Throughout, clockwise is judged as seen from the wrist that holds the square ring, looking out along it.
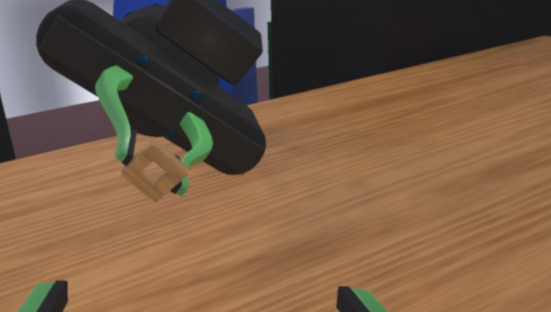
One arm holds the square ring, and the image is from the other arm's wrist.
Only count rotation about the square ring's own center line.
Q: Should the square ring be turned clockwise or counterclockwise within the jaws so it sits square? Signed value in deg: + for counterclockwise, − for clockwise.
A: -10

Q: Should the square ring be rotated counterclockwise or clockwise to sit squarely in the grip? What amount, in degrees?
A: 10 degrees clockwise

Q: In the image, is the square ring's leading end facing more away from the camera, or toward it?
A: toward
